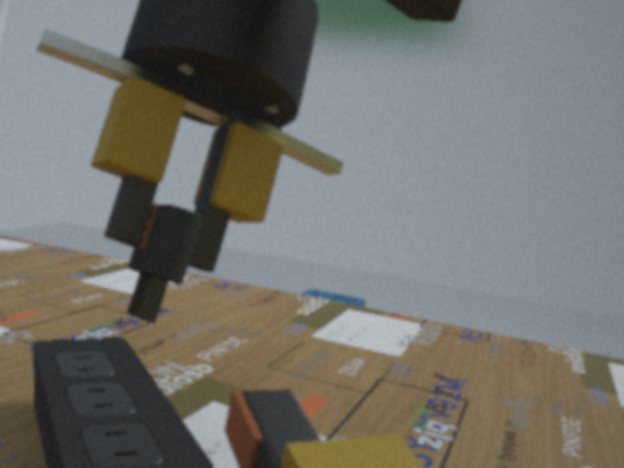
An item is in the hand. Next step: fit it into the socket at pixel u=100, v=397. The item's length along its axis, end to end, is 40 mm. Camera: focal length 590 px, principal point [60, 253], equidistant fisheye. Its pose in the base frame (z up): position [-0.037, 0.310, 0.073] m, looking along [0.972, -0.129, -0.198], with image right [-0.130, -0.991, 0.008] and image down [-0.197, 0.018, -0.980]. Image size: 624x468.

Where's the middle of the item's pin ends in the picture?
[140, 318]
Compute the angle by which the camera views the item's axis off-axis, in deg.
87.7
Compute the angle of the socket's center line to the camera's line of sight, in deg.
64.7
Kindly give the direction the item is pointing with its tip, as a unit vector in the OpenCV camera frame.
[-0.31, 0.95, -0.02]
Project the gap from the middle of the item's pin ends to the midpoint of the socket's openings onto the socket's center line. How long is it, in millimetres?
26.9 mm
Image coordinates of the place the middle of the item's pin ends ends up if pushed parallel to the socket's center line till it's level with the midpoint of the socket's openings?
[136, 388]
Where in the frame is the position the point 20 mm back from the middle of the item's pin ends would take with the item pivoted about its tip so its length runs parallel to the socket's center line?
[142, 262]
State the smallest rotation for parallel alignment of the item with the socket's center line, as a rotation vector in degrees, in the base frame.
[-19, -10, 0]
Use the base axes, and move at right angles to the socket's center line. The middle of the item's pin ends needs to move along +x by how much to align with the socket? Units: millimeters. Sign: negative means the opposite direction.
-5.5
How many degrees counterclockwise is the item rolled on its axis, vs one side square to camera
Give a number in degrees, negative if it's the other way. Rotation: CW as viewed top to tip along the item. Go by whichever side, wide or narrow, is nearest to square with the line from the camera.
+21.1
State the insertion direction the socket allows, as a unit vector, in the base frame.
[0.00, 0.00, -1.00]
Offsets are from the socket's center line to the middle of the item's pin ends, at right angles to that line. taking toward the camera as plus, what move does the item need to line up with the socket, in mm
+8.8 mm
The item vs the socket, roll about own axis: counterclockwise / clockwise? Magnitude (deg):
2.7° counterclockwise
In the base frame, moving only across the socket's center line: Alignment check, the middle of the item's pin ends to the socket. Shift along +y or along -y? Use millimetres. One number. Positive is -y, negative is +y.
-14.7
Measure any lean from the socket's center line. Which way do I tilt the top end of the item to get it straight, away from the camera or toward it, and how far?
Toward the camera, 14.6 degrees
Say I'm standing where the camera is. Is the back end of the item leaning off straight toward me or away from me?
Away
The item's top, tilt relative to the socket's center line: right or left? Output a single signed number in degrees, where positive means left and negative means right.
-16.0
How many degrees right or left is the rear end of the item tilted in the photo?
16.0° right.
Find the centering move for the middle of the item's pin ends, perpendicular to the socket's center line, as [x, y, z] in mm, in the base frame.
[-5.5, 14.7, 0.0]
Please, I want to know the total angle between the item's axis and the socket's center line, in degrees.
21.5
